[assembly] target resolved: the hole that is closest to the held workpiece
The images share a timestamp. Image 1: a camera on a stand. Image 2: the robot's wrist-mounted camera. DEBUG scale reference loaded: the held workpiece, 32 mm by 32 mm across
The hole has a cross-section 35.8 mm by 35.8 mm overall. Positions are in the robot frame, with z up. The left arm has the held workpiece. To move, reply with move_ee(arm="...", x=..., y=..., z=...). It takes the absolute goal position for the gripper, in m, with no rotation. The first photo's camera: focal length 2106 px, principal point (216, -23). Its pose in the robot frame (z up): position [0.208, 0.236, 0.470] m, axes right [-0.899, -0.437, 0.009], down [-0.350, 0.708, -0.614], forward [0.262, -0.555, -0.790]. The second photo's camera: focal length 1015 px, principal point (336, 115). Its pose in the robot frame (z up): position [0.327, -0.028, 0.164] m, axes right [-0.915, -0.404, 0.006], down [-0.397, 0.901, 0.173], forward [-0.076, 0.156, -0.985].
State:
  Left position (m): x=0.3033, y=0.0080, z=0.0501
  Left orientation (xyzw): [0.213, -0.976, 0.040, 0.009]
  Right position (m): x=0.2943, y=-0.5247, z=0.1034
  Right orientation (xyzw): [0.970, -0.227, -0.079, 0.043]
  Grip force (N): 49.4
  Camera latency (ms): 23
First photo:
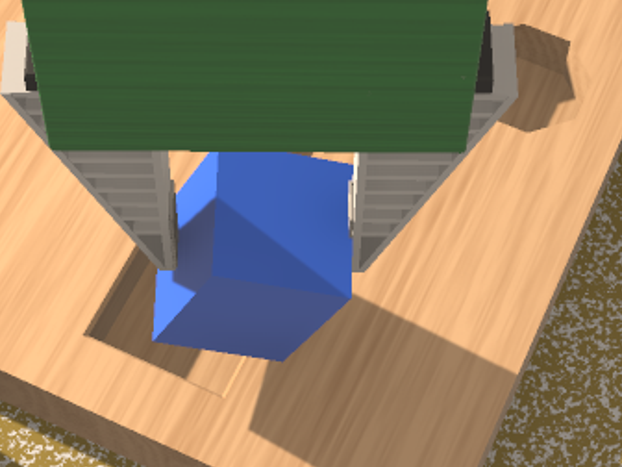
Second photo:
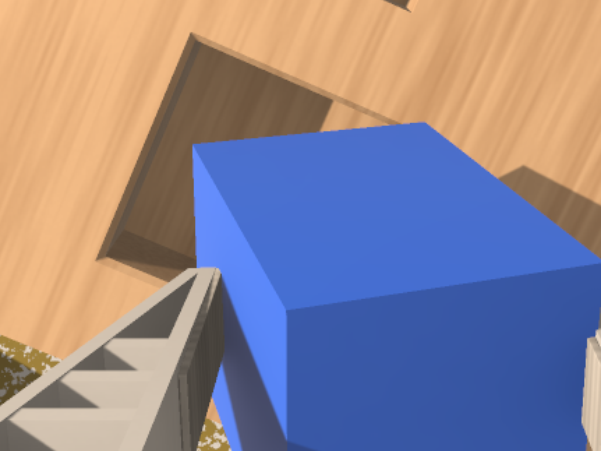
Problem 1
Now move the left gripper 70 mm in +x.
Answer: move_ee(arm="left", x=0.3733, y=0.0080, z=0.0501)
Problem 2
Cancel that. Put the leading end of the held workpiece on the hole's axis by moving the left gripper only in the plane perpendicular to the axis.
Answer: move_ee(arm="left", x=0.3118, y=0.0087, z=0.0501)
